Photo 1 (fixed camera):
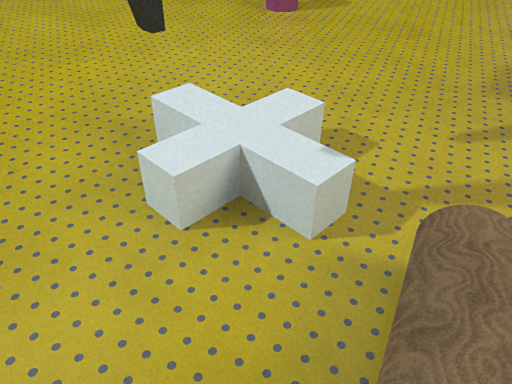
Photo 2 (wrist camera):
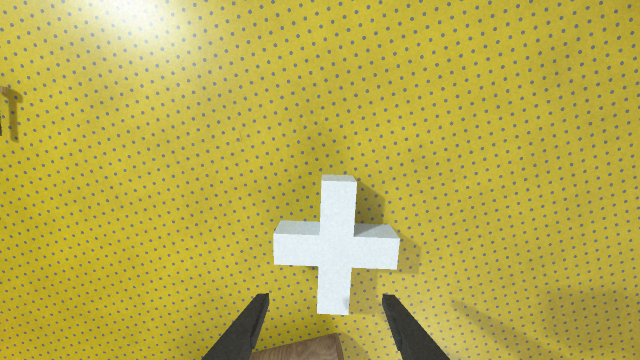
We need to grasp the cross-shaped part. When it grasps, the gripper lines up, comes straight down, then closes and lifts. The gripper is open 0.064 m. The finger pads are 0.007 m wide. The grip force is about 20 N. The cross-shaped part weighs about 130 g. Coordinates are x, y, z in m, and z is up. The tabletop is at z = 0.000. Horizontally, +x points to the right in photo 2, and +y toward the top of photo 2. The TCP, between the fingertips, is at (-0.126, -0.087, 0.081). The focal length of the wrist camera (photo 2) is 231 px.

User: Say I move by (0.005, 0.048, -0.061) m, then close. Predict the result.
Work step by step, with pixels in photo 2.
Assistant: Open fingertips: (291, 191) and (372, 190)
Their height above the table: 0.020 m
Way in: clear.
The fingers overlap it by 0.009 m from their tips.
Width at the pads: 0.026 m
Once gripped, the pads press on it head-on.
Weight: about 130 g
Center of mass: (334, 243), 0.047 m horizontally from the middle of where it's gripped
The pads can hold that.
Answer: It's held firmly, and lifts cleanly.
